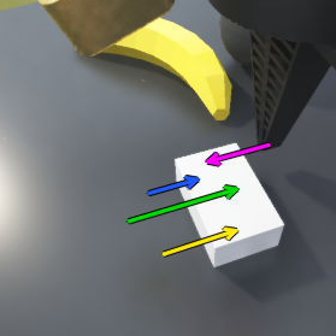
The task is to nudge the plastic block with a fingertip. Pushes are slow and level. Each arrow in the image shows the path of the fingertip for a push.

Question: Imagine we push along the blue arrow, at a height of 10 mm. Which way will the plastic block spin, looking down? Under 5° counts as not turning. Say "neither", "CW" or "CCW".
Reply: CW
